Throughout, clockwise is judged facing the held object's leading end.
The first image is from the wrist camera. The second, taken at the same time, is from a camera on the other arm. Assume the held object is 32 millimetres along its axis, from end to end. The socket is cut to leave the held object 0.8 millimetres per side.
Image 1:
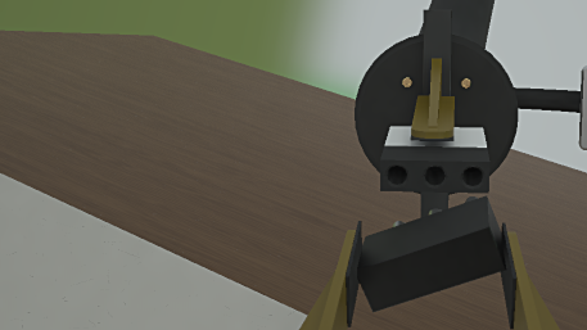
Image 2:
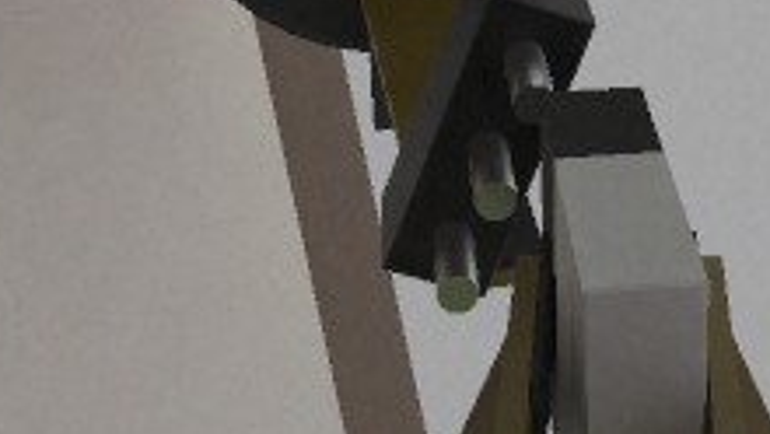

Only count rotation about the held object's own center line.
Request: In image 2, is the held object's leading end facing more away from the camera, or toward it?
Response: toward
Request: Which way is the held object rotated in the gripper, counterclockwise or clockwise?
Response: clockwise
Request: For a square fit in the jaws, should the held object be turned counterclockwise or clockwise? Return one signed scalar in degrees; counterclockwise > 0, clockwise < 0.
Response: 21.9
